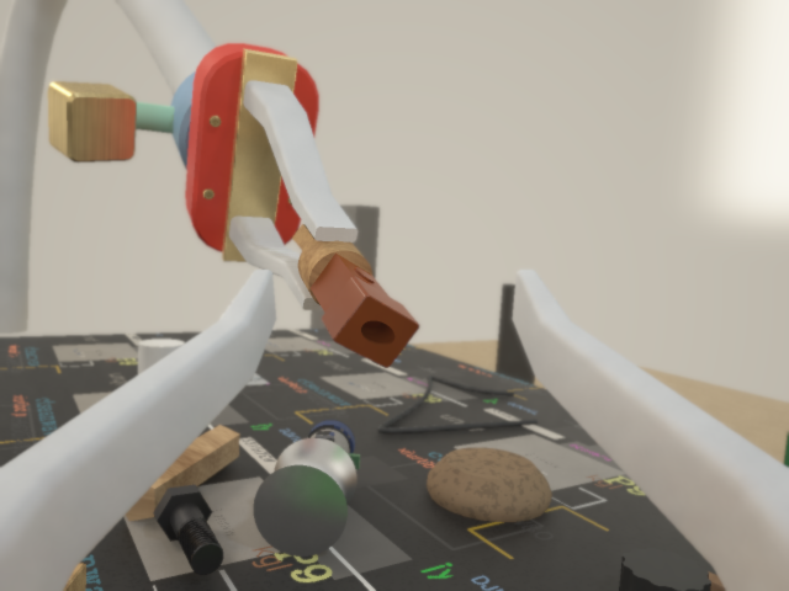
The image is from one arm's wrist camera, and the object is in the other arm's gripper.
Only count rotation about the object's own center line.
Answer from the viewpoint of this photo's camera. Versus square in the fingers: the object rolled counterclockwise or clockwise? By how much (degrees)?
clockwise, 27°
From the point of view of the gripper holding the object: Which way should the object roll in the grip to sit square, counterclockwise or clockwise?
clockwise
